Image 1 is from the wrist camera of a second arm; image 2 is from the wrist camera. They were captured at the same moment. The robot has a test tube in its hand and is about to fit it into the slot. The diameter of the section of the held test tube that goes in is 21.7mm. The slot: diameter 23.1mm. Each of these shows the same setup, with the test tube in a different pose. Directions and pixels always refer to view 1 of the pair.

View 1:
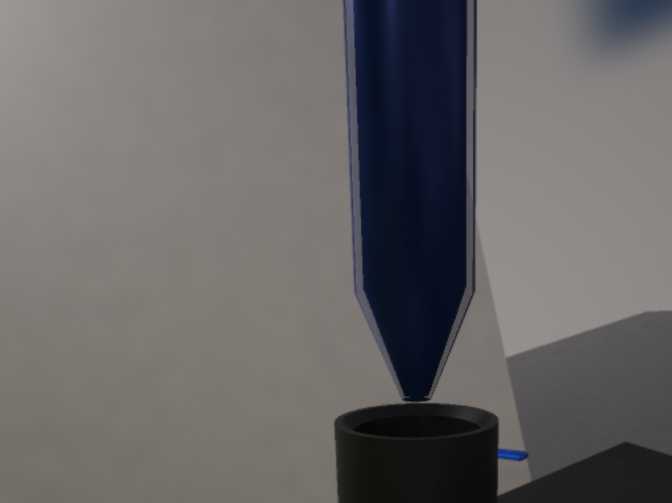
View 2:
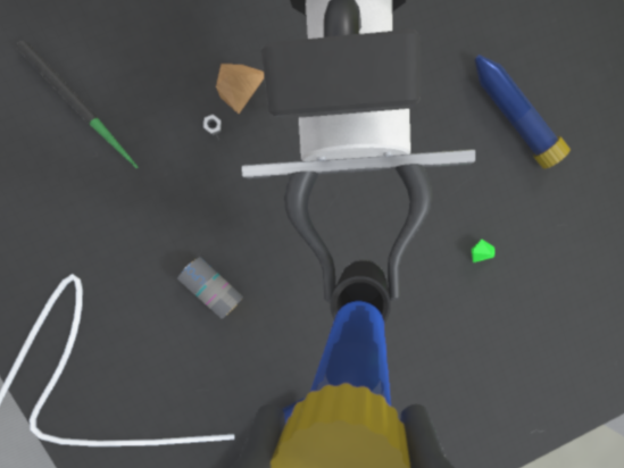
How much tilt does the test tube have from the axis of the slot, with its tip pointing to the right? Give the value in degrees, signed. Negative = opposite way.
0
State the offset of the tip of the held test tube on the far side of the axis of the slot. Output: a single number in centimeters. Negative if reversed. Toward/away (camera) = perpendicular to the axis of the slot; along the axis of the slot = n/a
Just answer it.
0.3
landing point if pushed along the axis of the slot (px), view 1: (416, 414)

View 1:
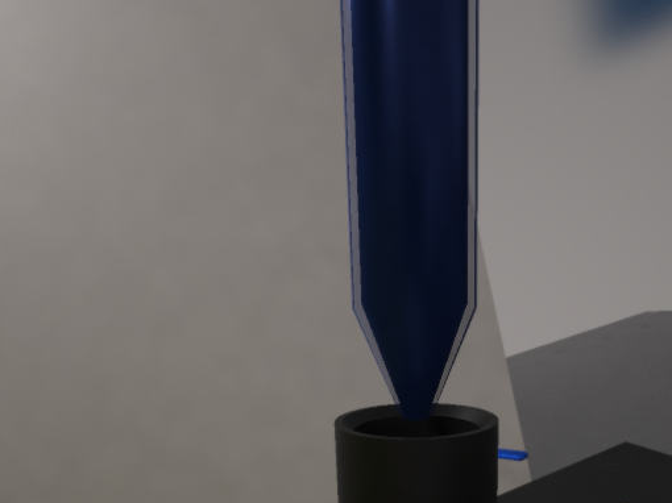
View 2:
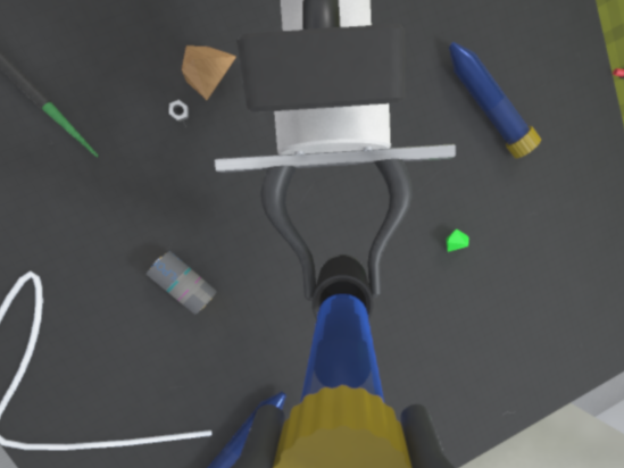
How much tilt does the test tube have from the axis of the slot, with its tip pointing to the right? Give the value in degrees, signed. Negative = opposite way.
0
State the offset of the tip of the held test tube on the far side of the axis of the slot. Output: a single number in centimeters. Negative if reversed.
0.0
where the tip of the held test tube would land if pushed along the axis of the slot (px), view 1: (416, 418)

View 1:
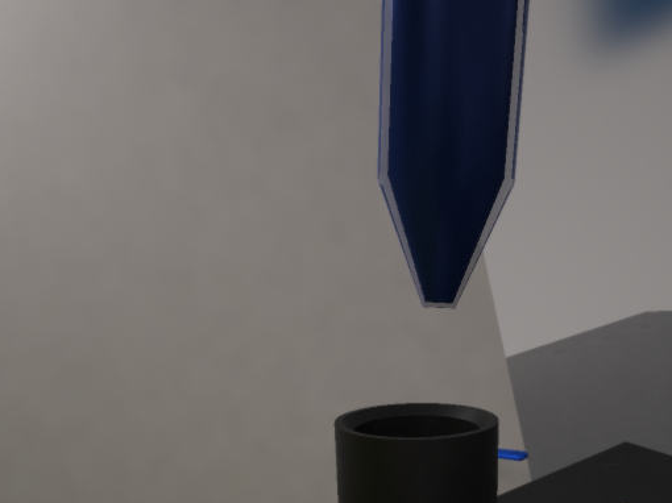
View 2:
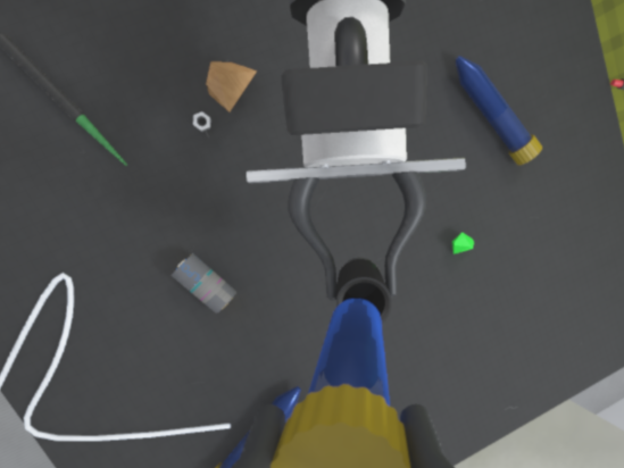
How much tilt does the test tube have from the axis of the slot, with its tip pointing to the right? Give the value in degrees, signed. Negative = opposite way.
-4
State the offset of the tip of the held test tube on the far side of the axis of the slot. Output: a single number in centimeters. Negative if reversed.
-0.3
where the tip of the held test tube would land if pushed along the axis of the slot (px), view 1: (439, 421)
